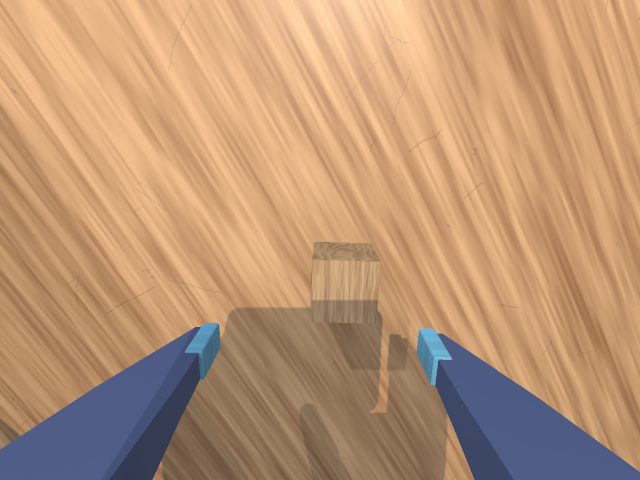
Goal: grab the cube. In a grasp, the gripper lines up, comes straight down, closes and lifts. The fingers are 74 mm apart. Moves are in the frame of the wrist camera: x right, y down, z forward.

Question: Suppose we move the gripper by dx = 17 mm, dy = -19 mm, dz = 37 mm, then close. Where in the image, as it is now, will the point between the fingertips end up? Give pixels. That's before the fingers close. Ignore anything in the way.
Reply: (354, 276)

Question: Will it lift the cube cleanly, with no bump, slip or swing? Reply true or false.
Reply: true

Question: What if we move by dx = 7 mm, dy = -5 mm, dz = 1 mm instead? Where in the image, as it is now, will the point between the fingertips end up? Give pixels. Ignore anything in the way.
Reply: (336, 325)

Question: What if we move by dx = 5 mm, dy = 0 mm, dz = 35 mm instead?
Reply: (328, 317)
